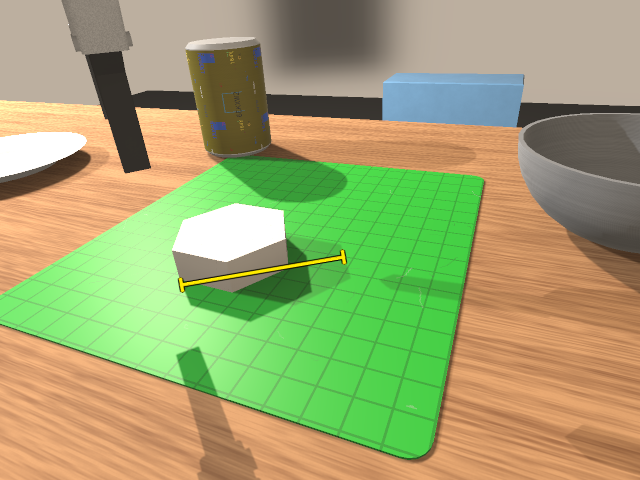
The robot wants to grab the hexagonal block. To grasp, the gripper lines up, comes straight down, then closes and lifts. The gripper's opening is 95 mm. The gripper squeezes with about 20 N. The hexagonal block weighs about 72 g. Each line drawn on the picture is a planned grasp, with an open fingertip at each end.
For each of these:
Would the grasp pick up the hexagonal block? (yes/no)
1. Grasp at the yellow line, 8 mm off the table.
no
